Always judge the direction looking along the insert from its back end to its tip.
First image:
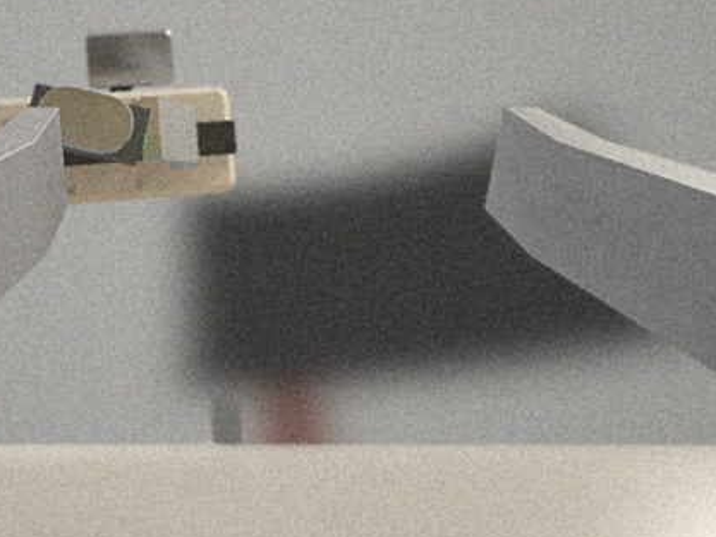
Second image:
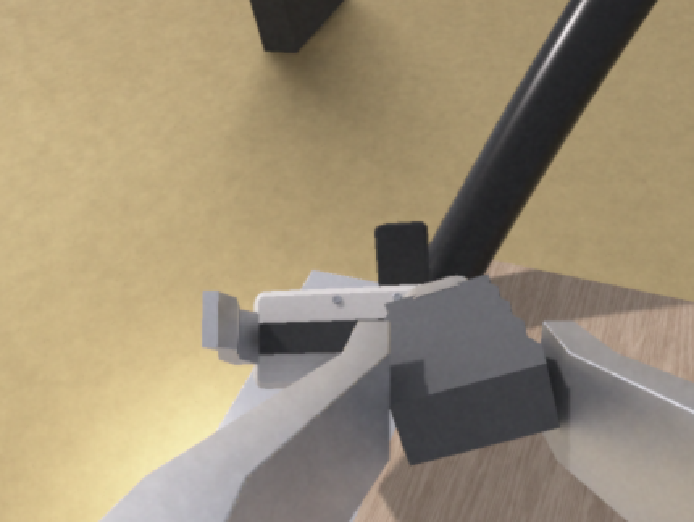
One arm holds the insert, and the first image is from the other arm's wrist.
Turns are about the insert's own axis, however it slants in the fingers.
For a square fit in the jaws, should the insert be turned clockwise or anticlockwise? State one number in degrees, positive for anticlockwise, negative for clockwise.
-17
